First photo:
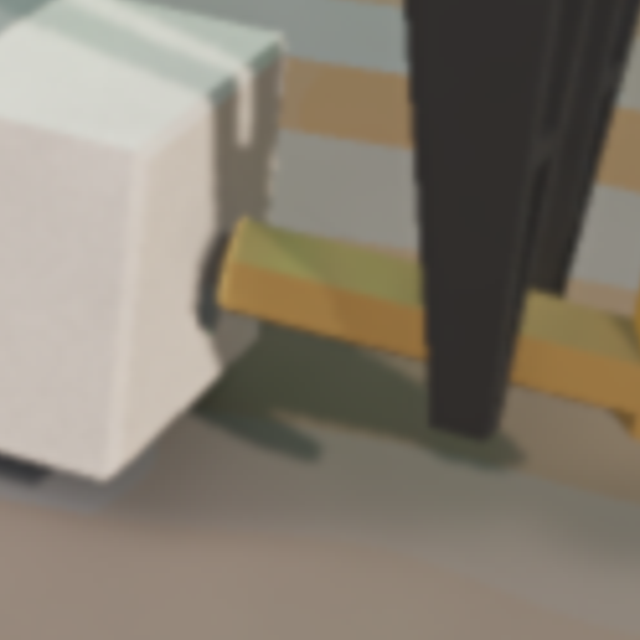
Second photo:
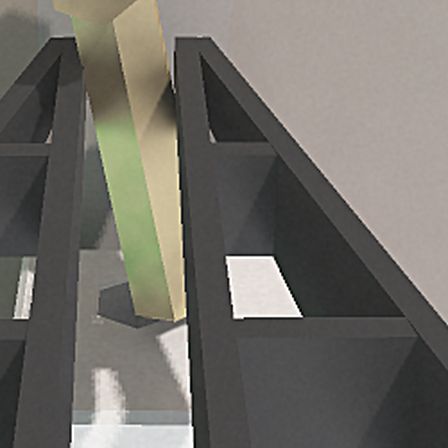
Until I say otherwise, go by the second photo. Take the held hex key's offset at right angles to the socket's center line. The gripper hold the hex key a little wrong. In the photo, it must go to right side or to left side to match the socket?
Left side
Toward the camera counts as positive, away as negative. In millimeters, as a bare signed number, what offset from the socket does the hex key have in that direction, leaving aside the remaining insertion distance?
3.8
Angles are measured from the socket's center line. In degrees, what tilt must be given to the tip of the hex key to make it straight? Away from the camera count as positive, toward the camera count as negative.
+5°
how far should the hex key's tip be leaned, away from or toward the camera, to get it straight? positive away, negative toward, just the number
+5°
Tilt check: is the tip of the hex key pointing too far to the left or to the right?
right
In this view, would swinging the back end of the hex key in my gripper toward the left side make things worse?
Yes
